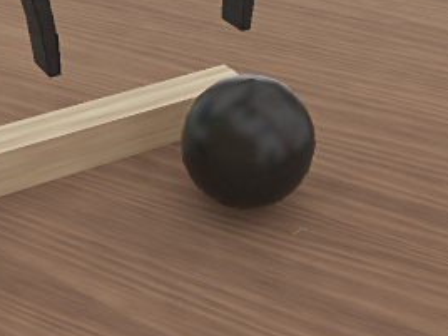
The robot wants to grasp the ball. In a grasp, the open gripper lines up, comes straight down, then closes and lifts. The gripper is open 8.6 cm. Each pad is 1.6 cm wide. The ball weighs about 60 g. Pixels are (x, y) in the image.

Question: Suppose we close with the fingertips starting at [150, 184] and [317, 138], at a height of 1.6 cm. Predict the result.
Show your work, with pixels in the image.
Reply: Way in: clear.
The fingers overlap it by 4.2 cm from their tips.
Width at the pads: 5.8 cm
Once gripped, the pads press on it head-on.
Weight: about 60 g
Center of mass: [247, 142], 0.7 cm horizontally from the middle of where it's gripped
The pads can hold that.
Answer: It's held firmly, and lifts cleanly.
